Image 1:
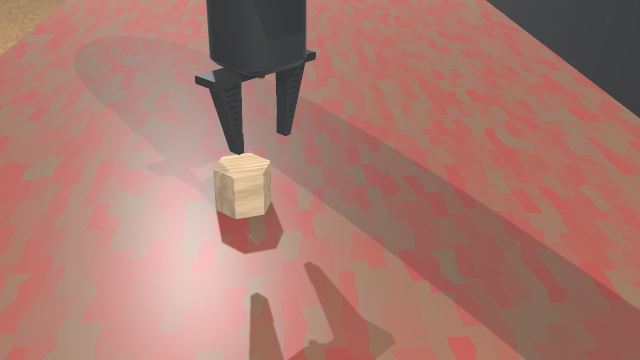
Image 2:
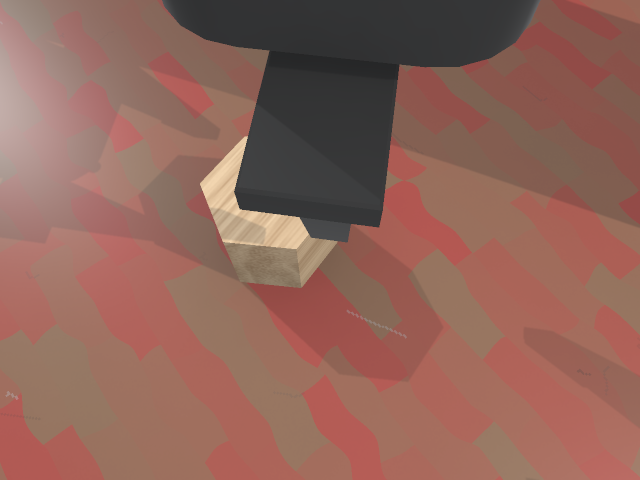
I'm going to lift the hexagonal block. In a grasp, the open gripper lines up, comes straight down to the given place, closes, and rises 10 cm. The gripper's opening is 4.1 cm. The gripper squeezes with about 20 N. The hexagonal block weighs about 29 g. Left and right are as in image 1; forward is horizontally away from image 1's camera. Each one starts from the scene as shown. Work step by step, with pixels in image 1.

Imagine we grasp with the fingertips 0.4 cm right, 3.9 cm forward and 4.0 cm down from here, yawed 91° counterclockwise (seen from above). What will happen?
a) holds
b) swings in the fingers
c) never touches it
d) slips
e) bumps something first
Open fingertips: [254, 160] and [289, 175]
Their height above the table: 2.2 cm
Way in: clear.
Between the pads: nothing. They close 0.6 cm to the side of it.
Answer: c

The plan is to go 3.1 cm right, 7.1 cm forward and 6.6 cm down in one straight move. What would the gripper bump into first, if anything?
Path of the gripper's tip: [260, 142] to [304, 178]
Height above the table: 6.2 cm to -0.4 cm
After 4.2 cm, a finger hits the hexagonal block at [265, 168].
Answer: The hexagonal block

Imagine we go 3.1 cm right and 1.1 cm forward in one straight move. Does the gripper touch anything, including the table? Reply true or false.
Path of the gripper's tip: [260, 142] to [302, 136]
Height above the table: 6.2 cm to 6.2 cm
Nothing is in the way.
Answer: false
